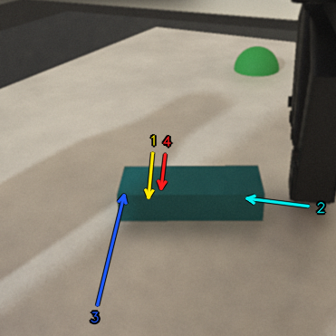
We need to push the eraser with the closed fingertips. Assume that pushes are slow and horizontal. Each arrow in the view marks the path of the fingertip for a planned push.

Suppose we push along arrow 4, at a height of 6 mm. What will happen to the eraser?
It slides, and turns counterclockwise by about 30° (seen from above).
